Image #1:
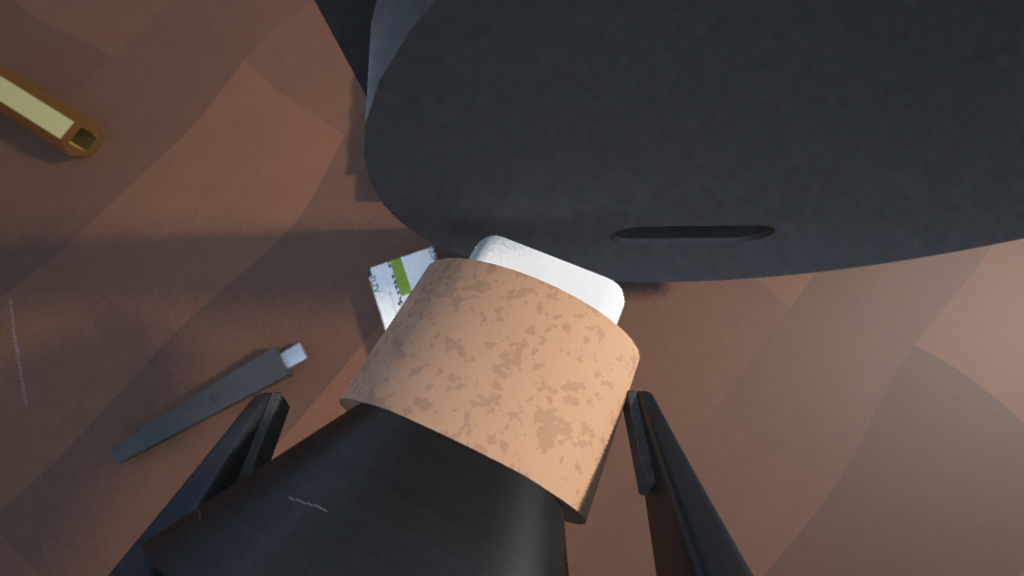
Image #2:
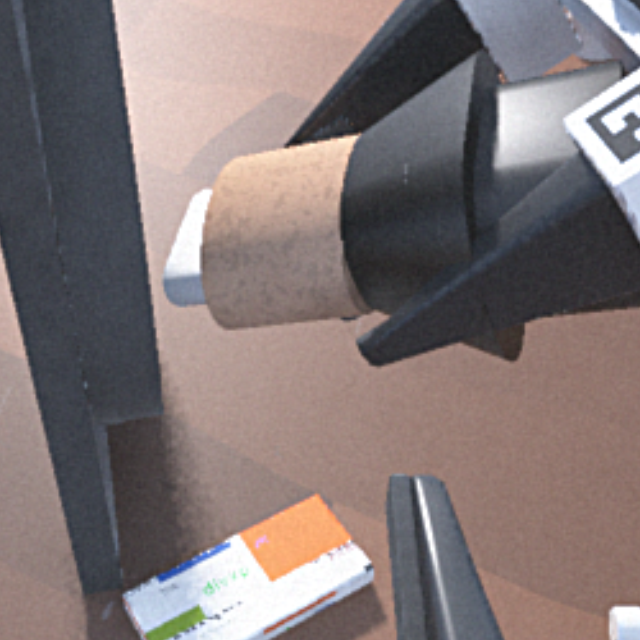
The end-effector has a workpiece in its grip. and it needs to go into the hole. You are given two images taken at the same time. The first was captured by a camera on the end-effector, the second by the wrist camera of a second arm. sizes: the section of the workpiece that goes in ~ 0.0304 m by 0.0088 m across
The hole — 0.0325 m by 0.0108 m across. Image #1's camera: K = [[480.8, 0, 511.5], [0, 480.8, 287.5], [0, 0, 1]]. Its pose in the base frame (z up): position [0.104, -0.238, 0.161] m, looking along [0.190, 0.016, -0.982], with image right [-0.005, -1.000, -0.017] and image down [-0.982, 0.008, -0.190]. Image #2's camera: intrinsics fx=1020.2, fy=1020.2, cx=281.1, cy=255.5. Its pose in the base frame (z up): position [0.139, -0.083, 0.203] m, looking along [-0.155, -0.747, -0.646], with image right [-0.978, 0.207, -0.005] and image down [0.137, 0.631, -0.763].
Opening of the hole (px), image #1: (690, 235)
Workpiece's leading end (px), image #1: (551, 269)
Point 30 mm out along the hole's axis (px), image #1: (701, 377)
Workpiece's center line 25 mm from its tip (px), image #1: (496, 380)
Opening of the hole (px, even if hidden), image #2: (131, 200)
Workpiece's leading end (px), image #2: (187, 248)
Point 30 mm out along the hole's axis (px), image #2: (258, 183)
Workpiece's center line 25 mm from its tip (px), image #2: (299, 231)
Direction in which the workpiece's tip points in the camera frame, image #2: [-0.91, 0.13, 0.40]
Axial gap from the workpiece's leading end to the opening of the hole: 0.94 cm
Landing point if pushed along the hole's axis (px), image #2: (141, 254)
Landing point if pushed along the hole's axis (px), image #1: (550, 223)
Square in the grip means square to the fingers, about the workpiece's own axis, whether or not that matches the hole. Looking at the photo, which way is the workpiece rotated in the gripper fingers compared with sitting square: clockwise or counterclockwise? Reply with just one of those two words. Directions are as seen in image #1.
clockwise
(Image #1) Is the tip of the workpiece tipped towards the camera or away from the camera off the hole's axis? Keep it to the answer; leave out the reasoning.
Away
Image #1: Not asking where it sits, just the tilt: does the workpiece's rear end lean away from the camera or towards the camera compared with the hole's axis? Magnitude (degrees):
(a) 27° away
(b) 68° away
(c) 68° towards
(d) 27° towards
d
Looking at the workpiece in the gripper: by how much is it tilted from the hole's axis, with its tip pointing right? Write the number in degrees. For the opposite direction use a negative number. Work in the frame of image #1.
19
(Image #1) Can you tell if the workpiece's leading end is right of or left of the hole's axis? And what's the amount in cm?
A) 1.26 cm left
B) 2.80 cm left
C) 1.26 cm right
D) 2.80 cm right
B
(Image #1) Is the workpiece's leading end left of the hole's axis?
Yes
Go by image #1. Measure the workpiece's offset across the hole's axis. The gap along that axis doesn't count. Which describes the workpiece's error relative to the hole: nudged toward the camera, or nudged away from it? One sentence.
It's nudged toward the camera.
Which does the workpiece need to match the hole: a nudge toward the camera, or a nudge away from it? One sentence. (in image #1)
It needs a nudge away from the camera.
